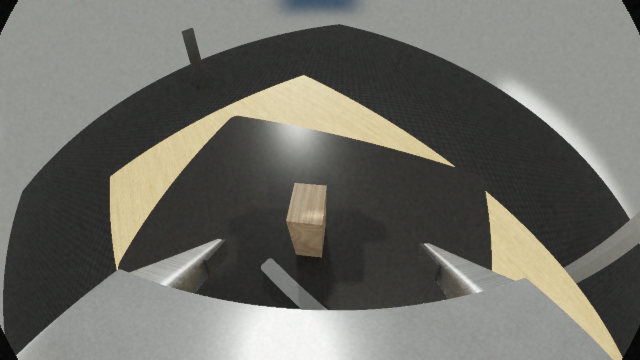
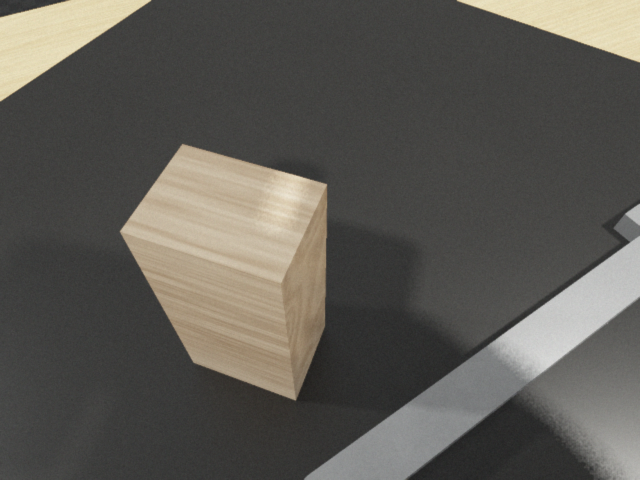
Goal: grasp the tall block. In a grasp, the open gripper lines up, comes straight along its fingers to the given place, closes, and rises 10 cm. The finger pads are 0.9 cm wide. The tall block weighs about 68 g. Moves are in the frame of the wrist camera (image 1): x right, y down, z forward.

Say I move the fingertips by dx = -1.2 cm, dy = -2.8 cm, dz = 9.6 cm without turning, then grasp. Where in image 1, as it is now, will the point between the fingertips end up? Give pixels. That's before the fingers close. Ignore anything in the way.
(307, 189)

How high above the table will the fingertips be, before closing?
9.1 cm

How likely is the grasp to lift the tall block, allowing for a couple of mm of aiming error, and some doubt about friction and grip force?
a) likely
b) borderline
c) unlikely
b
